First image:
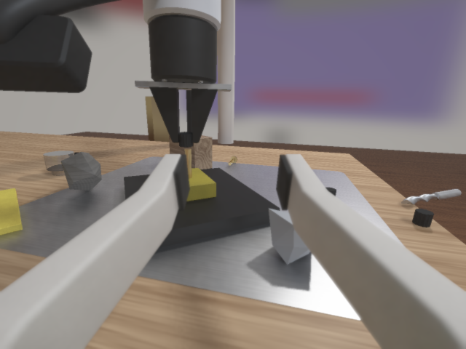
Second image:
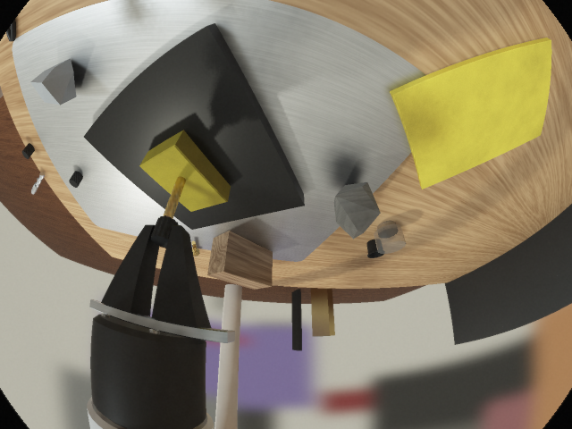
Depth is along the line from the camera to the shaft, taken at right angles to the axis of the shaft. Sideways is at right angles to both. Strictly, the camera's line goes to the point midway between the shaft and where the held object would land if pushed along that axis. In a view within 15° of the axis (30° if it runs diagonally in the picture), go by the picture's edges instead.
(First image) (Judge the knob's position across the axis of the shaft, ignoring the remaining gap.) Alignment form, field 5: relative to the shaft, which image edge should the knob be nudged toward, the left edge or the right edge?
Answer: Right edge
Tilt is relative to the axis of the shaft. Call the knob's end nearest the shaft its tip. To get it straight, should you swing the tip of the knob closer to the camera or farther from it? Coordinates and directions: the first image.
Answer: closer
